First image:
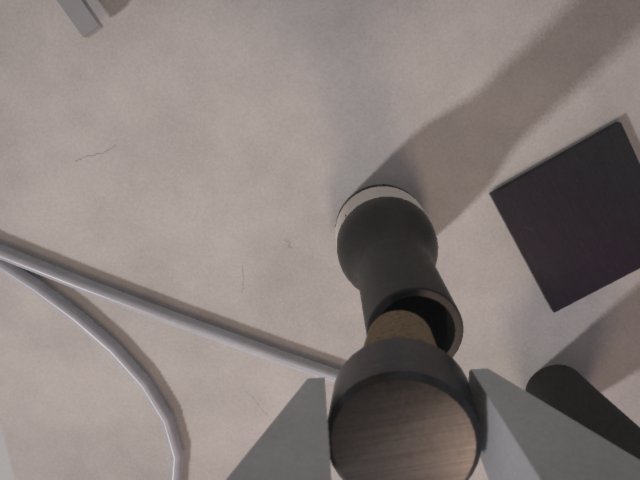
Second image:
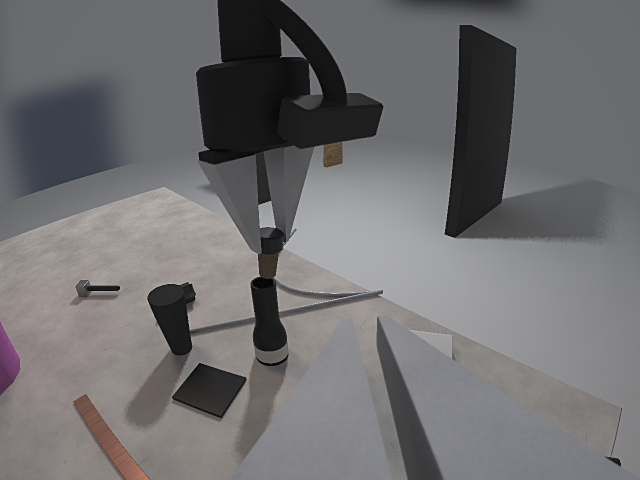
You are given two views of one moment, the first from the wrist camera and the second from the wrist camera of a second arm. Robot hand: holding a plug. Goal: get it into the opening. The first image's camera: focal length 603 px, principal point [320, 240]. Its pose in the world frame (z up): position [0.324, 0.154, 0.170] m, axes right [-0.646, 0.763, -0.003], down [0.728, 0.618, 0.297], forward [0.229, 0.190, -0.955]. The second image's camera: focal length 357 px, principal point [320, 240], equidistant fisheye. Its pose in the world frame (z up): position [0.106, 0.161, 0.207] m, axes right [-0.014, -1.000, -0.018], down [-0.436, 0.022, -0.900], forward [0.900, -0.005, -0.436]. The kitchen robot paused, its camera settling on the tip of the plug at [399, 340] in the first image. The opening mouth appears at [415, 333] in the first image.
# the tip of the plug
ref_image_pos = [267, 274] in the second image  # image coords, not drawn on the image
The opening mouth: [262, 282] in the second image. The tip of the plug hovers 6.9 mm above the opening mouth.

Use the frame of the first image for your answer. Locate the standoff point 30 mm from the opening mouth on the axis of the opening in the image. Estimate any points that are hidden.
[440, 408]
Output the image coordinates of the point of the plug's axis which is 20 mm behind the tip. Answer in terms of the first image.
[400, 387]
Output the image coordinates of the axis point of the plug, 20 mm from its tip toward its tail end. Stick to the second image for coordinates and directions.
[268, 252]
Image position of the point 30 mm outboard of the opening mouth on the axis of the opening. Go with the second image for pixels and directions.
[259, 250]
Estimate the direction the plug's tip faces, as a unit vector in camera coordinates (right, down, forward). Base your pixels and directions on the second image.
[-0.09, 0.91, 0.40]
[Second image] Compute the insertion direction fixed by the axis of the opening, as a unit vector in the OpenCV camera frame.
[0.02, 0.90, 0.44]
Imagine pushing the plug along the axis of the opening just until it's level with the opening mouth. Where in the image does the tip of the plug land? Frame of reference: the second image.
[268, 281]
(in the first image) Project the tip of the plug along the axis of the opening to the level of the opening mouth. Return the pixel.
[395, 326]
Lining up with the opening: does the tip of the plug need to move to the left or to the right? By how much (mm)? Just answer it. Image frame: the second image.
4.6 mm left
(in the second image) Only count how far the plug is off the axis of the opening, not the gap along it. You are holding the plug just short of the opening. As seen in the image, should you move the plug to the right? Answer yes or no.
No
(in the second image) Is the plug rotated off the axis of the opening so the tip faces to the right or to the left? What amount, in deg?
7° left
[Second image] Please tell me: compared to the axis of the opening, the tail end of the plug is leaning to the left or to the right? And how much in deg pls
7° right
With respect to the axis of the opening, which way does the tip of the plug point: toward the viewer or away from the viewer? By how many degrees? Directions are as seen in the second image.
1° toward
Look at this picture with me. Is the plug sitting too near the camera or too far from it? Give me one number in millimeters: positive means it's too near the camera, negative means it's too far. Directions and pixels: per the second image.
-0.9 mm
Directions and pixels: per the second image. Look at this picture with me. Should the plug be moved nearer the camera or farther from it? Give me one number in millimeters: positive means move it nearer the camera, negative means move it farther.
+0.9 mm
